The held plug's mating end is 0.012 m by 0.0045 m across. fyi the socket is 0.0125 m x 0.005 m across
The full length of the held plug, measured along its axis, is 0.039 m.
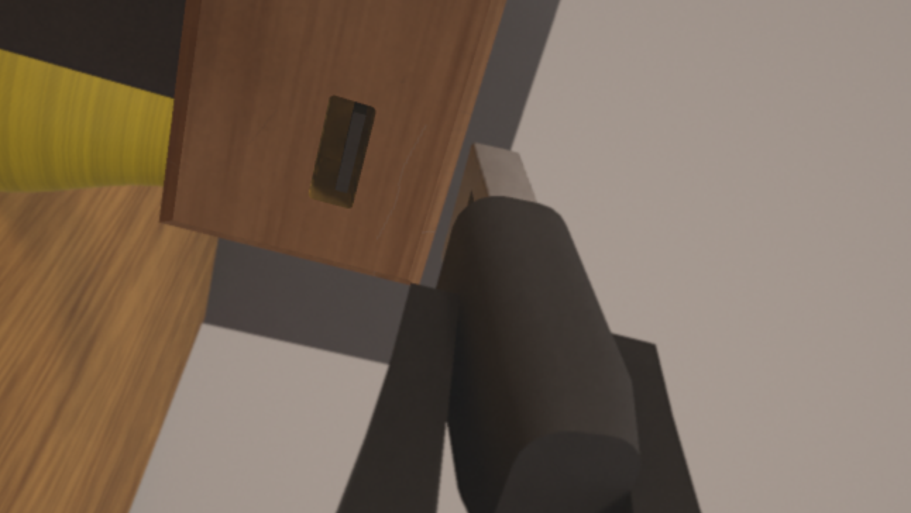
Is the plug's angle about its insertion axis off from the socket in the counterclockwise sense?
Yes.
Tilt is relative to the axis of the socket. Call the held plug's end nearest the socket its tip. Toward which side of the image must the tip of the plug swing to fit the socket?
Right
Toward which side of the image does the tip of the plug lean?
Left
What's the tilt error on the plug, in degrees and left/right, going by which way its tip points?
6° left
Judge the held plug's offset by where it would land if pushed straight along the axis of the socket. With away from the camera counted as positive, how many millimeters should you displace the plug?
5.5 mm
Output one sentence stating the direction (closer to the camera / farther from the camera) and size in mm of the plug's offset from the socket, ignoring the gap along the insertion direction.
The plug is 5.5 mm closer to the camera.
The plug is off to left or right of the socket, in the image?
Right
